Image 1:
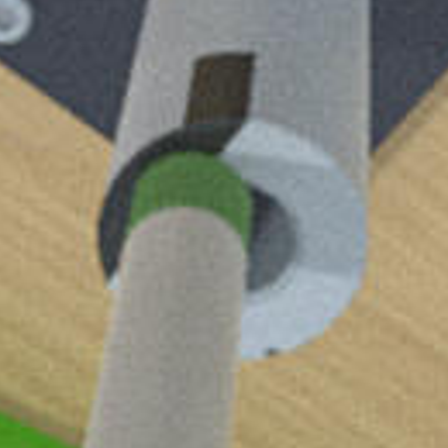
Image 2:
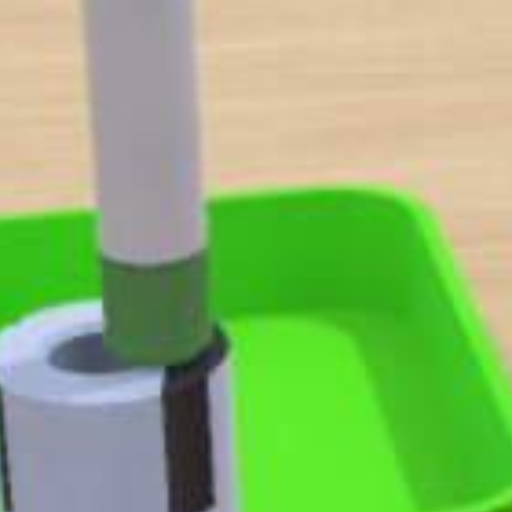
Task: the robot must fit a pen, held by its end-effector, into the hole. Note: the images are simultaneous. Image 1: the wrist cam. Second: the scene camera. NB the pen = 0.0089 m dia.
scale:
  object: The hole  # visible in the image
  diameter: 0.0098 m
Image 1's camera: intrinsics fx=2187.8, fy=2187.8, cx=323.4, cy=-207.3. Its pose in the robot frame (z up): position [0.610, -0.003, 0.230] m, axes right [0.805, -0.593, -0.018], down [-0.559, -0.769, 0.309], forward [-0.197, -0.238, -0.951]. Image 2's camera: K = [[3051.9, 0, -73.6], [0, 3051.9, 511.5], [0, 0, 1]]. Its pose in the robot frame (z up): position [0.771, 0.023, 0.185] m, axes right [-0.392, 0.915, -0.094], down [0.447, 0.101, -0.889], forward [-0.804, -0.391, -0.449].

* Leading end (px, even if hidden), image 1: (193, 199)
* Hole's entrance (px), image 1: (231, 244)
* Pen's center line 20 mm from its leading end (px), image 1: (173, 339)
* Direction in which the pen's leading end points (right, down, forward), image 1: [0.01, -0.29, 0.96]
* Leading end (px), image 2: (159, 348)
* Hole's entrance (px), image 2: (104, 346)
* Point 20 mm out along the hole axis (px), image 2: (88, 122)
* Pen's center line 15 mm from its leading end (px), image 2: (148, 182)
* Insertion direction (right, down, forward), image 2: [0.09, 0.89, 0.45]
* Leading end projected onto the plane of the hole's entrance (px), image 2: (159, 351)
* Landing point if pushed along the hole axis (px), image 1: (193, 198)

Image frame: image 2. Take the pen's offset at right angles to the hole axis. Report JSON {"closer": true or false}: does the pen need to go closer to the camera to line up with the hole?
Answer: {"closer": false}
